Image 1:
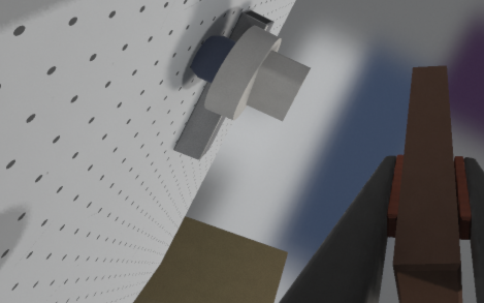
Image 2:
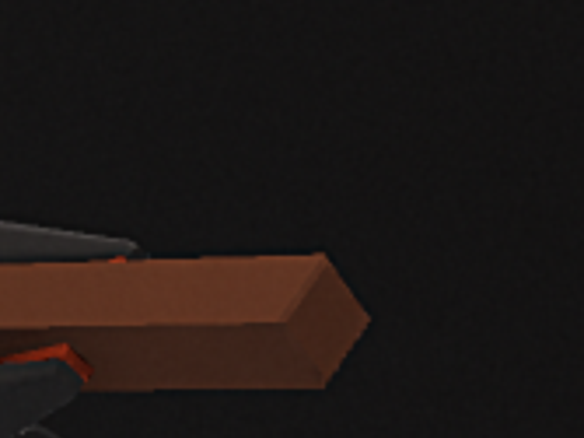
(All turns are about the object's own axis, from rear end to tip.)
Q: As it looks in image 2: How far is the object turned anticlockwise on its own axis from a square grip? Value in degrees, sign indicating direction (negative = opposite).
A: -4
